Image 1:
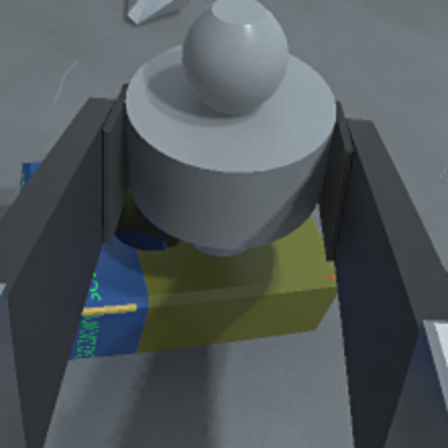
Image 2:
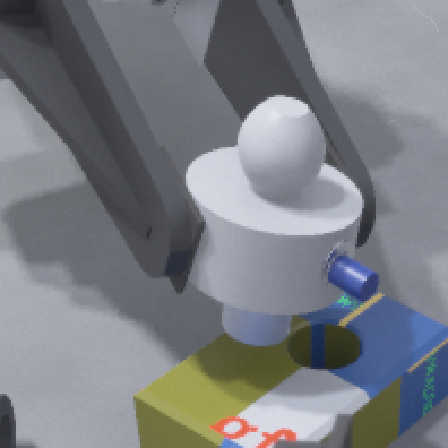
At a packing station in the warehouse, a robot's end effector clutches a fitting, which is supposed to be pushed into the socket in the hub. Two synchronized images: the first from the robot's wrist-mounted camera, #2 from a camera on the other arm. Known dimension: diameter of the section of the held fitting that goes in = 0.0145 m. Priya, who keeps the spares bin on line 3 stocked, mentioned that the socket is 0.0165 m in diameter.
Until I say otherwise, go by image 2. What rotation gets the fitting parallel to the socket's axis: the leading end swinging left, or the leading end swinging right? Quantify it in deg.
9° right
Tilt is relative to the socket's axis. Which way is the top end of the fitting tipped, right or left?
It's tipped right.
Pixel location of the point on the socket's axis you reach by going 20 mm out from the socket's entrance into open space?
(324, 266)
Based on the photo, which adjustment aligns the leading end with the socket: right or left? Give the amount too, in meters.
0.0147 m right
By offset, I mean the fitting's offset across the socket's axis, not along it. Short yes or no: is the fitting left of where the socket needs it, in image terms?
Yes
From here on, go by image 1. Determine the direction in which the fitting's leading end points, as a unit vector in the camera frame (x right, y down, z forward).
[-0.04, 0.73, 0.69]
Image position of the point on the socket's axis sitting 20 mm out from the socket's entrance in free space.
(165, 148)
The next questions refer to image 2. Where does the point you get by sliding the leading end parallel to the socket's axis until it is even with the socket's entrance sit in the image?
(256, 351)
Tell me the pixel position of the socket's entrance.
(324, 343)
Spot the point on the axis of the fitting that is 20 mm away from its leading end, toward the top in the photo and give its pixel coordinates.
(267, 244)
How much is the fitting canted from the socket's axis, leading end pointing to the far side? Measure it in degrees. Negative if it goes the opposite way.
-4
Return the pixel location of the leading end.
(255, 327)
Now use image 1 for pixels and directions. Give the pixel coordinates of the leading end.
(220, 229)
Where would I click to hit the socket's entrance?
(148, 217)
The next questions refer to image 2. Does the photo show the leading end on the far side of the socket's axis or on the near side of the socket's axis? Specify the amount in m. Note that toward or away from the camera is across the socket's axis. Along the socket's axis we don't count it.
0.0024 m to the near side
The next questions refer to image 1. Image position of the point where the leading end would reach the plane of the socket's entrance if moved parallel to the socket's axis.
(213, 249)
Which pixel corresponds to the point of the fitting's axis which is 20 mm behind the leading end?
(227, 153)
